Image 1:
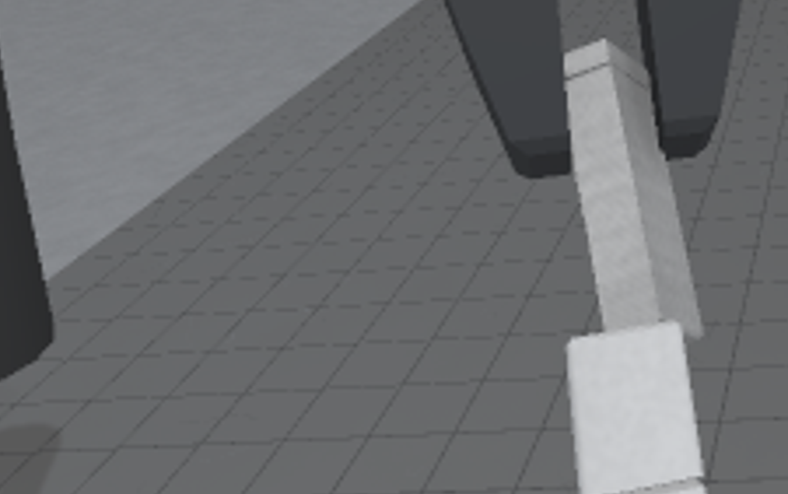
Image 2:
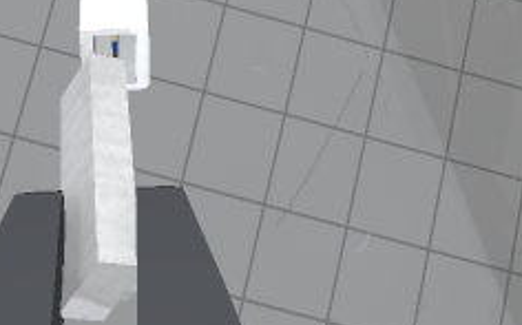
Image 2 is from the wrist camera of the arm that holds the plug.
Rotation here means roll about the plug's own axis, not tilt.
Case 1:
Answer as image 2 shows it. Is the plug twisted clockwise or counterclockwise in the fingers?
Clockwise
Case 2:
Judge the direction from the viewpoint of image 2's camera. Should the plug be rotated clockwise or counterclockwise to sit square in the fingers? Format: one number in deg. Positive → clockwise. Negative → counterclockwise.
-25
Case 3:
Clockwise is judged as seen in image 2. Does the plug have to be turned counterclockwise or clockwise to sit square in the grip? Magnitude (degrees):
25° counterclockwise
